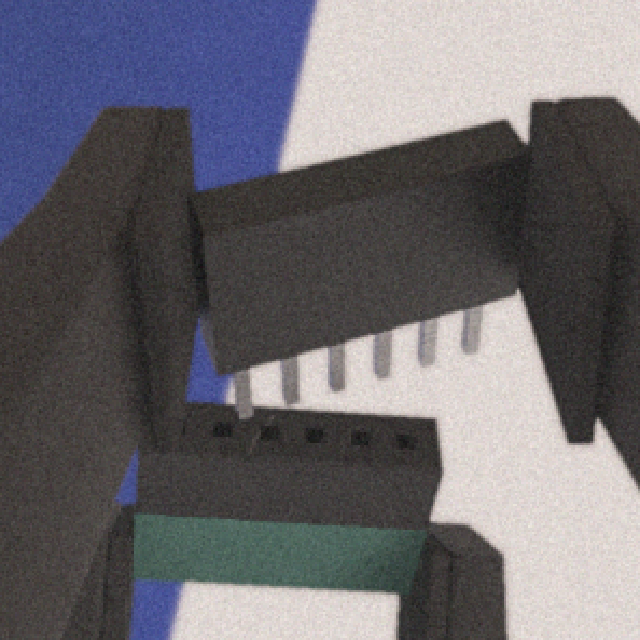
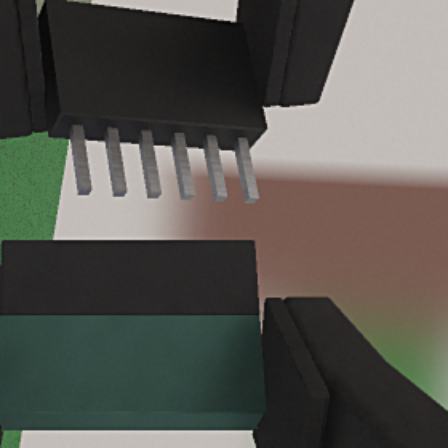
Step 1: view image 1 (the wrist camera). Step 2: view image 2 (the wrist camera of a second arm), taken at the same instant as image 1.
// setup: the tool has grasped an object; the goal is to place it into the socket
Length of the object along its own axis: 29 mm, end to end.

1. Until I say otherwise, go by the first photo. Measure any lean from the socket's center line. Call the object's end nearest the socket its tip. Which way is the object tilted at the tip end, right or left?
Right
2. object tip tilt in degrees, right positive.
6.9
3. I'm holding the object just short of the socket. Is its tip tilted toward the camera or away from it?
Away from the camera.
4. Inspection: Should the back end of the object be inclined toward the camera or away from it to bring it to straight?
The back end should be inclined 3.8° away from the camera.
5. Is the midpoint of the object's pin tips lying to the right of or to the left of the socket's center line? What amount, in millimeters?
6.1 mm right
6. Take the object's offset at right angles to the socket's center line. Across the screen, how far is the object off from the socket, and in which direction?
6.1 mm to the right
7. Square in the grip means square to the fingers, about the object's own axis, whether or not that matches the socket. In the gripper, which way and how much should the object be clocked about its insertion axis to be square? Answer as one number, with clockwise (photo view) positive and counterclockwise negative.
18.6°
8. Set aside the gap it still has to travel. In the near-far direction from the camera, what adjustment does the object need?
Move it nearer the camera.
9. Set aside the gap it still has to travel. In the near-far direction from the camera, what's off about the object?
It's too far from the camera.
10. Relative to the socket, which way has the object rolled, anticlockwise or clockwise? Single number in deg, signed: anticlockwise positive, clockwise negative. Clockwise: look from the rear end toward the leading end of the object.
18.6
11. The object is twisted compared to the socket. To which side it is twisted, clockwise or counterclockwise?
Counterclockwise
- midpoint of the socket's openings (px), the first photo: (292, 432)
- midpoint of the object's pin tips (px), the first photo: (359, 380)
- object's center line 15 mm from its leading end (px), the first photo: (361, 280)
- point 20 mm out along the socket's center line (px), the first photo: (312, 300)
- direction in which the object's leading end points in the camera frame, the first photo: [0.02, 0.74, 0.68]
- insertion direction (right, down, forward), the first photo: [-0.11, 0.76, 0.64]
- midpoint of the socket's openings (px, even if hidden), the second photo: (127, 252)
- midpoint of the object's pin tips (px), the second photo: (171, 196)
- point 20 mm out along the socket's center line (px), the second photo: (125, 126)
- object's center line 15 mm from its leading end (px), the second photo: (155, 103)
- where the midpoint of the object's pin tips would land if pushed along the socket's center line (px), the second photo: (173, 253)
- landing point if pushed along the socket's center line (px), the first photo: (348, 434)
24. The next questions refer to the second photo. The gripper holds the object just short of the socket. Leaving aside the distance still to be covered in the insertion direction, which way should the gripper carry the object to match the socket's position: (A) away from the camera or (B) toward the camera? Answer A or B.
B
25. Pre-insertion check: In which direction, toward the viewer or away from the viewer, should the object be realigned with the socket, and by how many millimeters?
Toward the viewer, 0.7 mm
